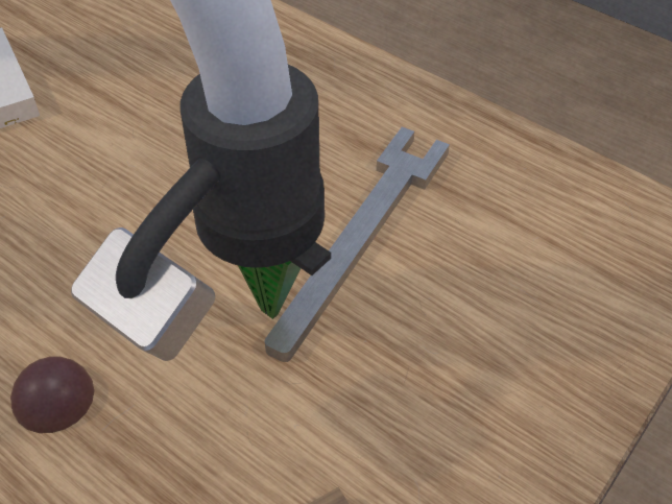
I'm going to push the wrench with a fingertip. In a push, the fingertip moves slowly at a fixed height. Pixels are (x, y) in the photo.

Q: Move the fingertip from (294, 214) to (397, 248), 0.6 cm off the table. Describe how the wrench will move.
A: It slides, and turns counterclockwise by about 25° (seen from above).
